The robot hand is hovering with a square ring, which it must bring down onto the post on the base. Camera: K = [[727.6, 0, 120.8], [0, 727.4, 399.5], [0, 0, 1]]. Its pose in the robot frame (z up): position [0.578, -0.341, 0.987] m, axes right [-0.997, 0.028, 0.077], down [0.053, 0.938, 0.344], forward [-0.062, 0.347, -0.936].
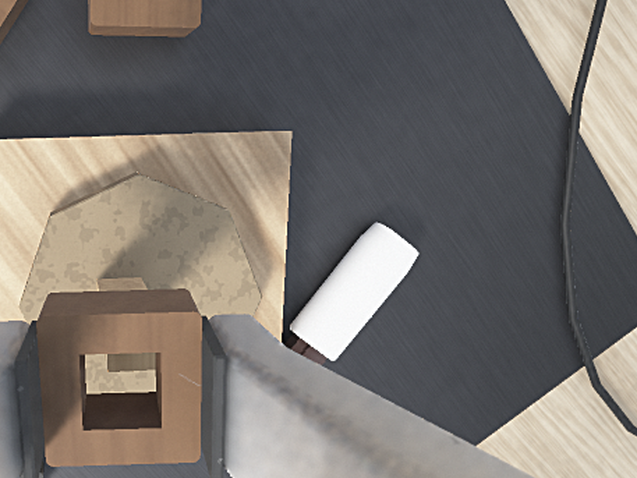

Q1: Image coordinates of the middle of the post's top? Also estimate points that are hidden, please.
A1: (134, 344)
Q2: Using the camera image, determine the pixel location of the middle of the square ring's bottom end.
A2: (120, 359)
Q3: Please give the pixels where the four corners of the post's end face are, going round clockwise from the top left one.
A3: (105, 318), (162, 315), (162, 369), (107, 372)
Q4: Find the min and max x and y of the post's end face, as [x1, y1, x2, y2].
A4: [105, 315, 162, 372]
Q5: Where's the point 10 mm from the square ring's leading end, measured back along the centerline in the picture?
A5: (120, 375)
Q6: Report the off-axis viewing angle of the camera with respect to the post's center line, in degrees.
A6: 17
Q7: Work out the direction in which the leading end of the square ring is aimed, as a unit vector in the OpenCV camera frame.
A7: [-0.01, -0.35, 0.94]
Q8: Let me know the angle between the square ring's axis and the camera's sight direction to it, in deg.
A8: 17
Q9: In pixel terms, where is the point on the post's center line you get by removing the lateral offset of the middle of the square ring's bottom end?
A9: (139, 358)
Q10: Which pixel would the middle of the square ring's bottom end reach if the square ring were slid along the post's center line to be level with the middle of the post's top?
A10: (116, 345)
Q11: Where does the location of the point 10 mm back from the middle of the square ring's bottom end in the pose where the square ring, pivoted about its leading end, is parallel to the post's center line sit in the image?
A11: (124, 375)
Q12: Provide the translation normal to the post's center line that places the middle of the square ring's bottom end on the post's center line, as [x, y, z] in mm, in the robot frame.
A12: [-3.8, -0.1, 0.0]
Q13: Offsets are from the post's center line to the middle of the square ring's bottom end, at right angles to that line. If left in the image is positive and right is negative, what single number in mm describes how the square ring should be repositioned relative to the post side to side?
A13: -3.7 mm
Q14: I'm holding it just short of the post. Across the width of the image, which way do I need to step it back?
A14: To the right.
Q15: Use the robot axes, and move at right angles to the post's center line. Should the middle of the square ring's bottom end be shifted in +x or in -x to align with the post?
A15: -x
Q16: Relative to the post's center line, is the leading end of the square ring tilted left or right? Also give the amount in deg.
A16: 4° right
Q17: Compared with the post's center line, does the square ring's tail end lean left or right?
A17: left
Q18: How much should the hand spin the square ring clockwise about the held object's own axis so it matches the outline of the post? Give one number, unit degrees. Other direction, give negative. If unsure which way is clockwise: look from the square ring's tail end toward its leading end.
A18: 0
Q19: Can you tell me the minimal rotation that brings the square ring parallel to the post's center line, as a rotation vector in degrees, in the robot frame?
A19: [0, -4, 0]
